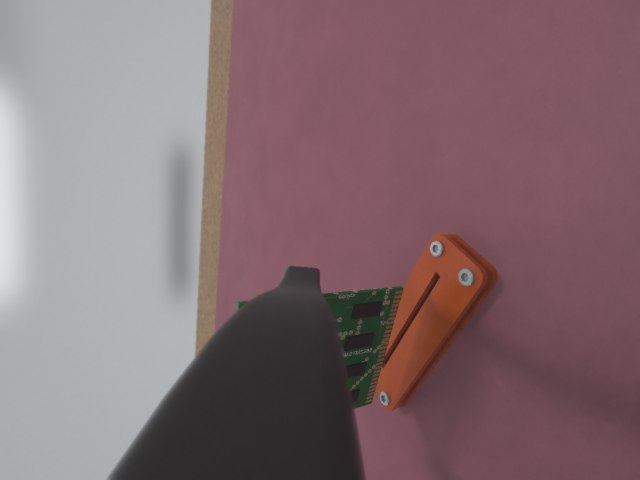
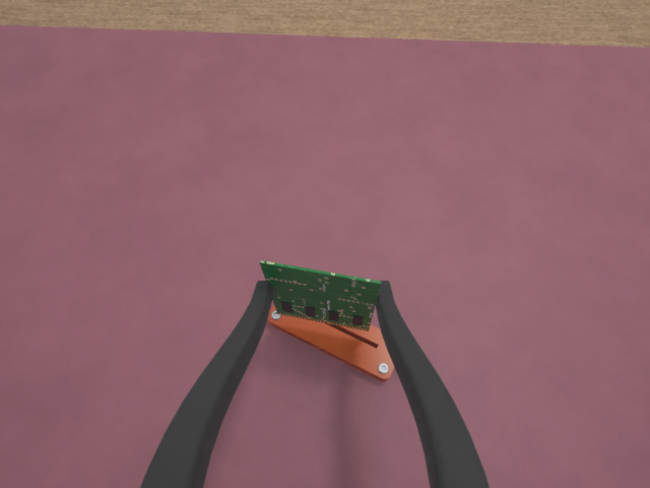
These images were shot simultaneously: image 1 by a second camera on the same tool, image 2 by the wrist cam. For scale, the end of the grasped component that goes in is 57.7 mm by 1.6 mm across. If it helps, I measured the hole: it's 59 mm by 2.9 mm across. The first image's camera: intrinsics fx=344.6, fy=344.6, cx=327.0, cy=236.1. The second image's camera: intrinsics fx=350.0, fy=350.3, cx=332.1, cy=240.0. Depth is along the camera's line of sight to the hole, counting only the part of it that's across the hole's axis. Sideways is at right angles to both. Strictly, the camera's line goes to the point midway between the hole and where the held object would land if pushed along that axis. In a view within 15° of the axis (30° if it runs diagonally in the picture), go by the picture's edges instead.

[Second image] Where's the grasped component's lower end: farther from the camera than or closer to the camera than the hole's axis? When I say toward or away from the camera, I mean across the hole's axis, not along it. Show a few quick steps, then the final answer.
The second image: leading end at x=322, y=321, hole at x=335, y=326
The first image: leading end at x=385, y=348, hole at x=407, y=324
Let g be the gap along the axis, d the offset away from the second image's camera, and s the offset to the right in the second image
s ≈ -8.2 mm
In the second image it looks 2.6 mm out along the axis: 0.33 g + 0.94 d + 0.05 s = 2.6
In the first image it looks 10.7 mm out along the axis: 0.75 g + 0.59 d - 0.3 s = 10.7
Solving: g = 11.7 mm, d = -0.9 mm
Answer: Closer

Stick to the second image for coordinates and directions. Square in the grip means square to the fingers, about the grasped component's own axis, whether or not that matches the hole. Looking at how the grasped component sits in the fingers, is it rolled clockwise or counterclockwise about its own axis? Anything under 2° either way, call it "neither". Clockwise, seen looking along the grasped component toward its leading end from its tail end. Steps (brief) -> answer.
Across its leading end, its midline runs from x=279, y=313 to x=367, y=330
Square in the fingers, that would run from x=277, y=321 to x=367, y=321
So it's rolled about 11° clockwise
Answer: Clockwise

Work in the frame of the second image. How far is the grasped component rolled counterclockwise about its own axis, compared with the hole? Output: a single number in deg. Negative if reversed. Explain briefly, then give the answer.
Across its leading end, its midline runs from x=279, y=313 to x=367, y=330
Matched to the hole, that would run from x=283, y=302 to x=363, y=341
So it's rolled about 15° counterclockwise
Answer: +15

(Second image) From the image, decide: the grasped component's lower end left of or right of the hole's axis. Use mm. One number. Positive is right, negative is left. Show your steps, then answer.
Leading end at x=322, y=321, hole at x=335, y=326
Gap along the axis ≈ 11.7 mm
Pushed straight in, it lands at x=323, y=328
Its miss has a component of 12.6 px left
Scale that way ≈ 1.54 px/mm
Offset = 12.6 / 1.54 = 8.2 mm
Answer: -8.2

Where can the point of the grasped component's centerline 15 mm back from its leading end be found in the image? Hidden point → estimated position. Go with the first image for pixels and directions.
x=356, y=354

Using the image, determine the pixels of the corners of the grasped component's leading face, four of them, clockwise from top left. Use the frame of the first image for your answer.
x=401, y=288, x=403, y=289, x=372, y=401, x=370, y=399

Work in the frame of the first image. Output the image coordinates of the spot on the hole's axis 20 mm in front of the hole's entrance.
x=370, y=331

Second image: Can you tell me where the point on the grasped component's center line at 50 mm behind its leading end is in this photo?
x=320, y=286

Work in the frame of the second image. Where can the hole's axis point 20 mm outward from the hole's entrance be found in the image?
x=335, y=314

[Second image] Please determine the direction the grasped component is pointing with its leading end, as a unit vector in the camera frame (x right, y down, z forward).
[0.00, 0.55, 0.84]

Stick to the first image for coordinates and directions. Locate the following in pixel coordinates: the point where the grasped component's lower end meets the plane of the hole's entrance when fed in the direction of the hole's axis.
x=406, y=343
